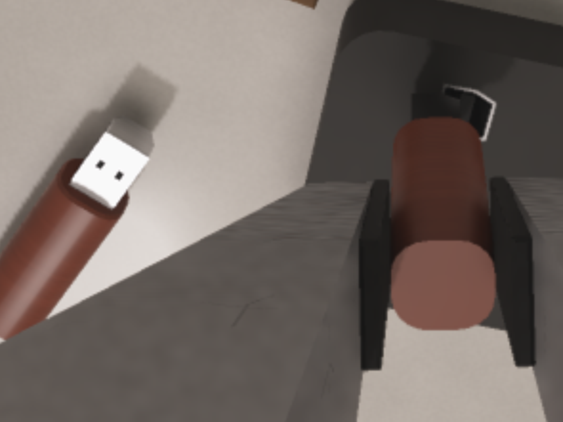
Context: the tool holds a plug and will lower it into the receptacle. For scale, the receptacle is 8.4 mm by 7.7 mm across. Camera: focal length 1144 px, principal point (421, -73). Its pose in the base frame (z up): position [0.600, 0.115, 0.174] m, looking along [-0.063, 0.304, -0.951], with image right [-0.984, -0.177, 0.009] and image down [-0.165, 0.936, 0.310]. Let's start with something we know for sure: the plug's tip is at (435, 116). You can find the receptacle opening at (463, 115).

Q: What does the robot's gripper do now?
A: Roll the plug 14° clockwise, as seen from its tail end. Shift the plug 4.3 mm to the right and 0.9 mm away from the viewer. Then guide it straight in.

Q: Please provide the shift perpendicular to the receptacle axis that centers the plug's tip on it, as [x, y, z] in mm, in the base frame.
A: [-4.3, -0.2, 0.0]

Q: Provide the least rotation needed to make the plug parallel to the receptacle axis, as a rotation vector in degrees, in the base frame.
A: [0, 0, 0]

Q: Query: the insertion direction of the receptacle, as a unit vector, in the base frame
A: [0.00, 0.00, -1.00]

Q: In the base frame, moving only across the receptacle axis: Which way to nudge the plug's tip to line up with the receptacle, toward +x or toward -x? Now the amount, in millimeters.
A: 4.3 mm -x

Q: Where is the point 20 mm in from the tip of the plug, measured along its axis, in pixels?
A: (438, 185)

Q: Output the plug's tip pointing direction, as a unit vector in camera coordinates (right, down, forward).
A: [-0.01, -0.31, 0.95]

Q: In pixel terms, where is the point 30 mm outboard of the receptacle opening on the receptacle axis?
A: (474, 225)

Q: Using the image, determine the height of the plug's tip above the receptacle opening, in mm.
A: 1.2

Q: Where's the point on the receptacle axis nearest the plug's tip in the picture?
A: (464, 119)

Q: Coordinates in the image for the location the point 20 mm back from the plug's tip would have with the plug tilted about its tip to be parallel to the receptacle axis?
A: (438, 185)

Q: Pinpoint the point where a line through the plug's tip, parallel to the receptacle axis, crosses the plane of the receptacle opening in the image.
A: (435, 112)
